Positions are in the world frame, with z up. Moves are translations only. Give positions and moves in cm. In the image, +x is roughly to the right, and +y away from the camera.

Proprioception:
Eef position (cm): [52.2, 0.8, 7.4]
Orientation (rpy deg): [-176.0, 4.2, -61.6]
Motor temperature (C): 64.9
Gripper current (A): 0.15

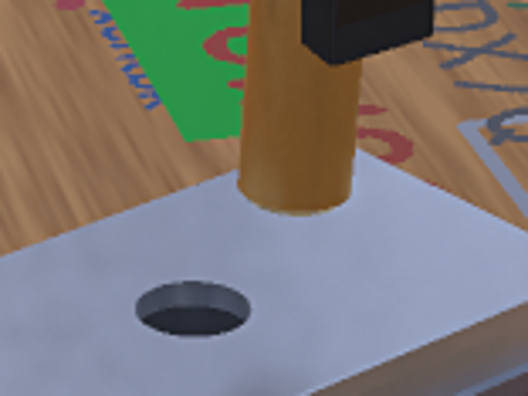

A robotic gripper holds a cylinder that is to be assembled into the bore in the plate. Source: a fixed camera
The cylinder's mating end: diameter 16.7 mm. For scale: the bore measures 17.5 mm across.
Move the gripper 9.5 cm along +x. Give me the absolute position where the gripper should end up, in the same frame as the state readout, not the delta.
[61.7, 0.8, 7.4]

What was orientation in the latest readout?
[-176.0, 4.2, -61.6]
